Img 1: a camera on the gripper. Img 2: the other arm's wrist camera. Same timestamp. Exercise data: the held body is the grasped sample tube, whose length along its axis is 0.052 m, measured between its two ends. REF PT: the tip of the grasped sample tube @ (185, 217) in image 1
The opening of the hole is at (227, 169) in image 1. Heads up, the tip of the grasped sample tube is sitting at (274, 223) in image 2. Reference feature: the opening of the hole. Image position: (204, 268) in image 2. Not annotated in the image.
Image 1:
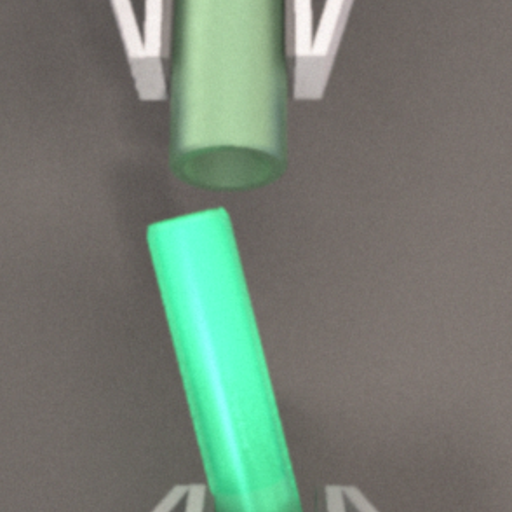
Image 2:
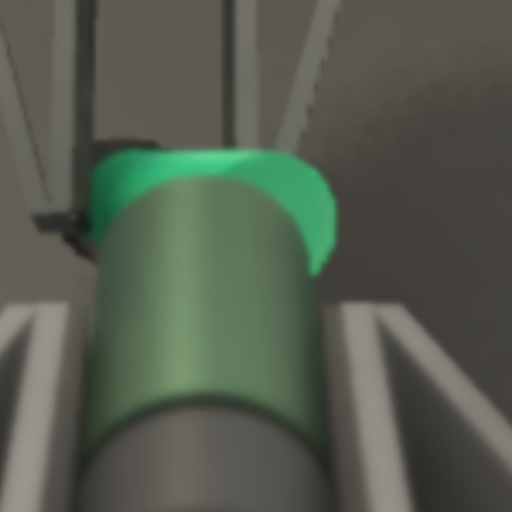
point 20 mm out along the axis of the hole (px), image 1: (225, 351)
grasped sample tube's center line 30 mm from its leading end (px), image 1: (254, 492)
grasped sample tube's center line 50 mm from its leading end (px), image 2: (117, 202)
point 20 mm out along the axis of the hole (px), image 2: (204, 128)
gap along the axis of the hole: 5.6 mm
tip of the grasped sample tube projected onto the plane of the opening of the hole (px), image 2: (277, 266)
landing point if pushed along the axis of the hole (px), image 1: (187, 169)
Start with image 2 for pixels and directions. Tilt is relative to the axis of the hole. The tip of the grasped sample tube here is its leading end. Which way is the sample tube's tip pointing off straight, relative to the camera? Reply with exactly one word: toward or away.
toward
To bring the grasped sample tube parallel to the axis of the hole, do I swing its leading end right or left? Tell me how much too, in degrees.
left, 15°
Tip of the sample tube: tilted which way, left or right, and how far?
15° to the right
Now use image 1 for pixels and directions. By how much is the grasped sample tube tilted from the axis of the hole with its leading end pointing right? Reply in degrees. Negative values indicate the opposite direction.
-15
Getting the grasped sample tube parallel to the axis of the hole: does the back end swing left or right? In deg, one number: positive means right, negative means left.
-15
